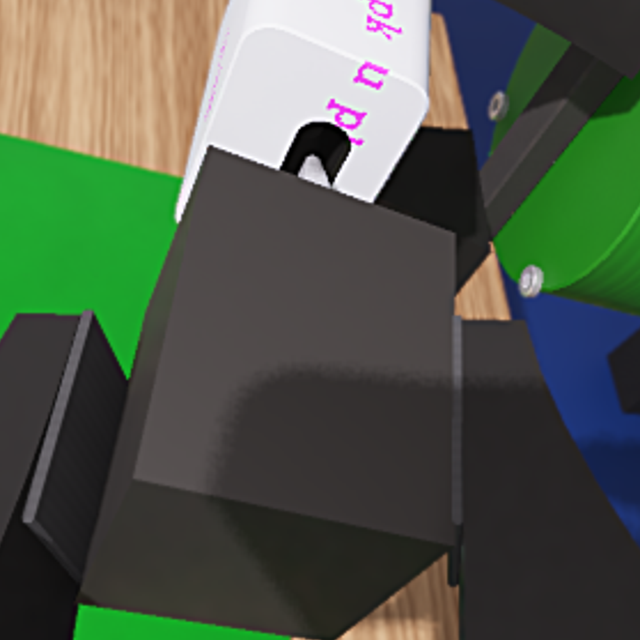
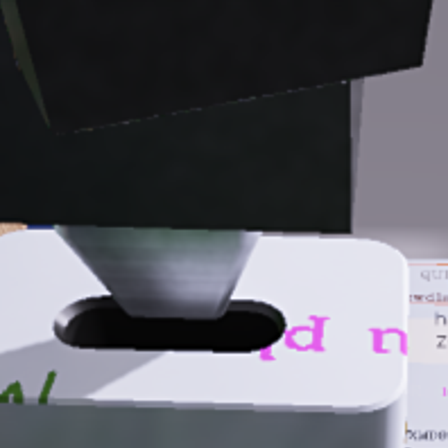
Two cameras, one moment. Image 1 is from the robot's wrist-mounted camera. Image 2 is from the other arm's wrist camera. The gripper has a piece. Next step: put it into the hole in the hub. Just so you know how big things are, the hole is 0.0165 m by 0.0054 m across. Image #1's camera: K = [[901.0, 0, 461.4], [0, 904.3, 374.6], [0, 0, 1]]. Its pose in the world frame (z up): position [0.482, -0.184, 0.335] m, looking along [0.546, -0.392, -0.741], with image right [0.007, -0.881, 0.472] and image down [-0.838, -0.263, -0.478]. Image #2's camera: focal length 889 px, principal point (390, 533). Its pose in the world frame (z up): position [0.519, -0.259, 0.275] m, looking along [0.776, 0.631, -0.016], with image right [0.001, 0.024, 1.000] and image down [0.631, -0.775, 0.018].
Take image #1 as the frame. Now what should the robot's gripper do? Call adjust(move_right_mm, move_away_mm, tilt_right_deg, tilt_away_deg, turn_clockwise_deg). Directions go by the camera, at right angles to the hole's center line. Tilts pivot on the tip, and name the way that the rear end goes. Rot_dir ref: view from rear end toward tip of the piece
adjust(0.2, 0.6, 0, 0, 0)
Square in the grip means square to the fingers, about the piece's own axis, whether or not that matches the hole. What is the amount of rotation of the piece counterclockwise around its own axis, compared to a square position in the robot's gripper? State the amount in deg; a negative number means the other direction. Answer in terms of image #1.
-26
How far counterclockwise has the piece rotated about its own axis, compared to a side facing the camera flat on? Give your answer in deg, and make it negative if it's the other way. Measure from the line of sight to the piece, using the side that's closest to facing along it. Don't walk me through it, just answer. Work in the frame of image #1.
-14
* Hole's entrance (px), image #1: (306, 175)
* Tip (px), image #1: (304, 177)
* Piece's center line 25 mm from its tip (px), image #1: (282, 346)
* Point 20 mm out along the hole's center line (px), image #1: (289, 304)
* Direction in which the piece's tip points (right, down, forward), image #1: [0.00, -0.83, 0.56]
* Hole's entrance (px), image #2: (170, 323)
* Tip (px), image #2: (175, 310)
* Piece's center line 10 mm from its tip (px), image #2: (151, 188)
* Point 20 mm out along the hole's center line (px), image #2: (114, 49)
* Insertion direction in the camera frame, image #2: [-0.02, 0.63, 0.78]
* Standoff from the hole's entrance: 1 mm
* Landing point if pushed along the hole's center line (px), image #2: (177, 321)
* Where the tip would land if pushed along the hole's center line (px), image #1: (305, 171)
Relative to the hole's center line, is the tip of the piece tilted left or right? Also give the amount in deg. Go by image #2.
0 degrees
